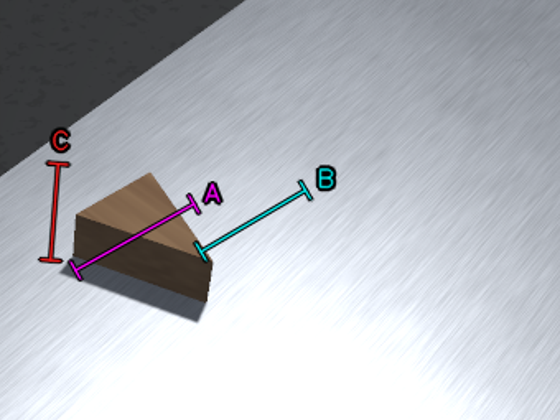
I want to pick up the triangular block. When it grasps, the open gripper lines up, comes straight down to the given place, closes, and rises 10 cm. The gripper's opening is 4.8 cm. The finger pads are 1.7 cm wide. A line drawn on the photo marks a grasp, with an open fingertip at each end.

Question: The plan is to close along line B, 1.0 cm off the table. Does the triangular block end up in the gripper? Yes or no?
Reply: No
